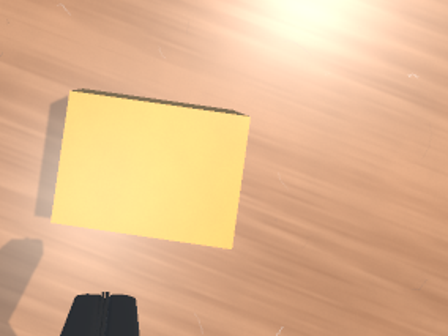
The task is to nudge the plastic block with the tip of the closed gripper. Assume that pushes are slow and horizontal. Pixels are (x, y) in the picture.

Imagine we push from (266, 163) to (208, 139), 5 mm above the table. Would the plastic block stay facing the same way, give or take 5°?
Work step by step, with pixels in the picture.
In the picture, it goes mostly left.
The center of mass is at (150, 161). Projected to the push's height, it's at (150, 155).
The push's line passes above the center of mass.
Pushing left, above the center of mass, turns it counterclockwise.
Answer: No.
